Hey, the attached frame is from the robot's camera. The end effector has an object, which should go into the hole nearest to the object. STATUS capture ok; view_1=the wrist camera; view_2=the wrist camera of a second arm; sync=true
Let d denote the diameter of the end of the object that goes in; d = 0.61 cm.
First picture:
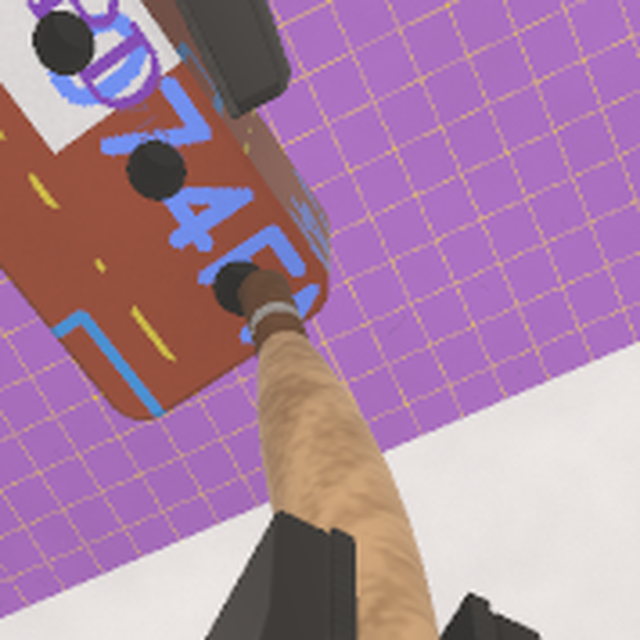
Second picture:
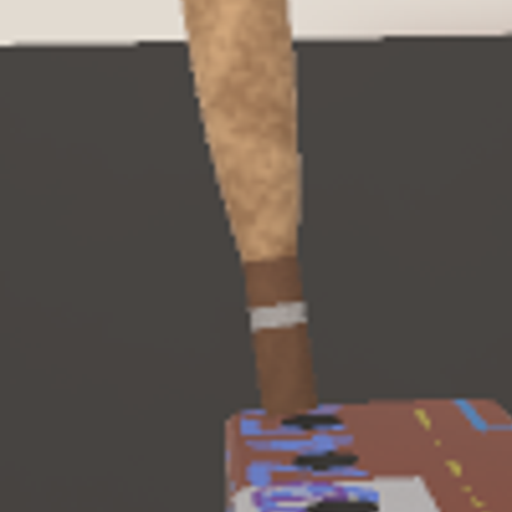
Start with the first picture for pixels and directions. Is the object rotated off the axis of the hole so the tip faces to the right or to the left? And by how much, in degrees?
11° left
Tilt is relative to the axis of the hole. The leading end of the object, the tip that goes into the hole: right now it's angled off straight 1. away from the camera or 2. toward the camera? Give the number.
2
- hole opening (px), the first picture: (241, 288)
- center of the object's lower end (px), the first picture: (264, 292)
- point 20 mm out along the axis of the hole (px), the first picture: (231, 348)
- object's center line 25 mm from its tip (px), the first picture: (296, 388)
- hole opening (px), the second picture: (311, 421)
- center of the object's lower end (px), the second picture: (291, 412)
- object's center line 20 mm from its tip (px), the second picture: (266, 235)
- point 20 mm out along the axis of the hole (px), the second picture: (306, 242)
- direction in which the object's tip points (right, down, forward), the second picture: [0.14, 0.99, -0.05]
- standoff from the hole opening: 0.7 mm
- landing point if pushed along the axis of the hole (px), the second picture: (291, 418)
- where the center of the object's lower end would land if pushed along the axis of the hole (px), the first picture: (264, 290)
